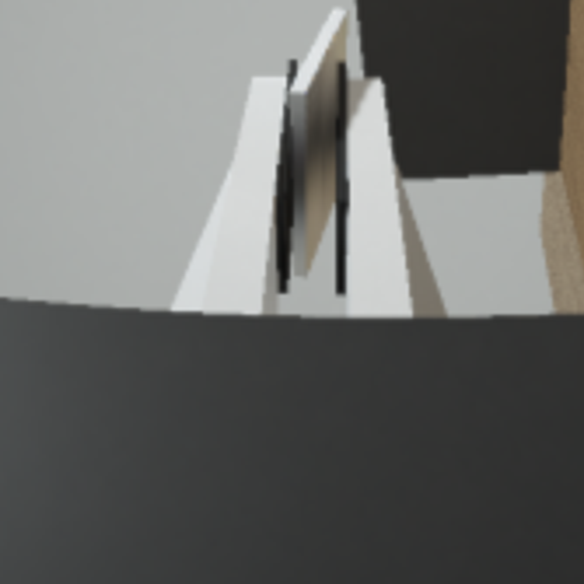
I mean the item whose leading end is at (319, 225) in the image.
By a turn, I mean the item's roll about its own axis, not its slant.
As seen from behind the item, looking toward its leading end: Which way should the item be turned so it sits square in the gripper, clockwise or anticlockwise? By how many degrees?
12.9° anticlockwise
